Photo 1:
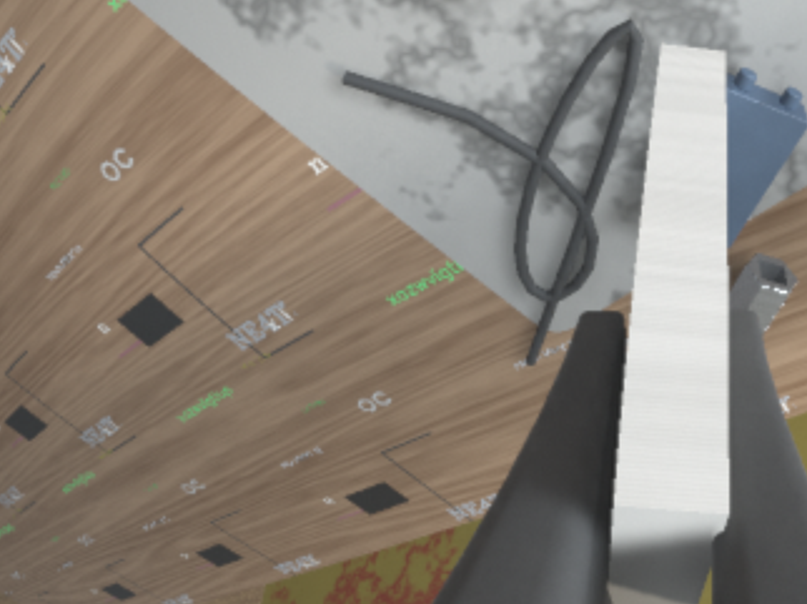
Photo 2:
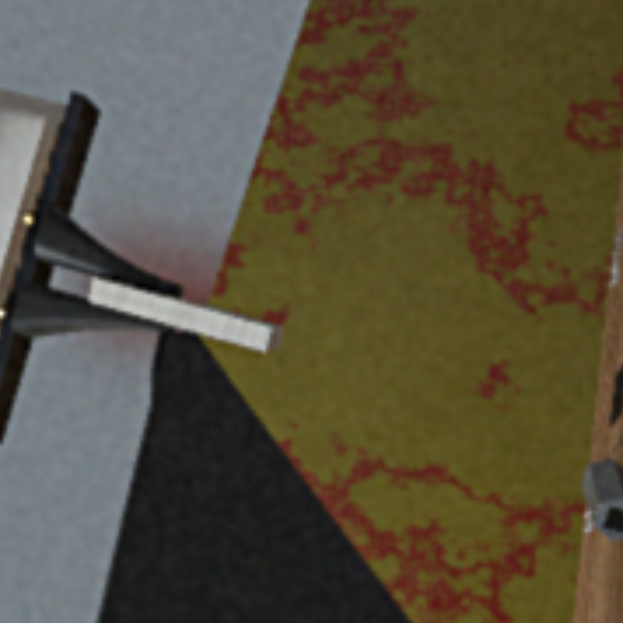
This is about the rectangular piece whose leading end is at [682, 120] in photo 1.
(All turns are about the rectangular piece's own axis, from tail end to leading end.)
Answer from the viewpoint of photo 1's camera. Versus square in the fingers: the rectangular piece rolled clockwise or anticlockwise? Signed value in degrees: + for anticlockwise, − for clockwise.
-9
